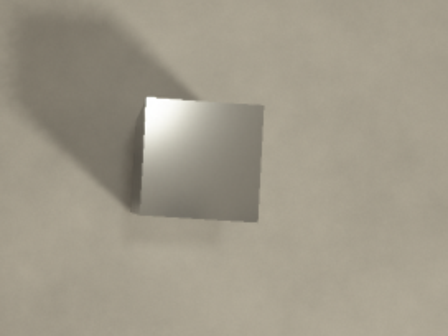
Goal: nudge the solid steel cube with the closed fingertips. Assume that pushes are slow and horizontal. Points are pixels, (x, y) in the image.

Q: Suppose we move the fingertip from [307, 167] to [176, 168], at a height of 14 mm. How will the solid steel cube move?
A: It slides along with almost no turn.

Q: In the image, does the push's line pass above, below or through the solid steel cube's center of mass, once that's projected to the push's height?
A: Through it

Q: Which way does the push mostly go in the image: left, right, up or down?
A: left
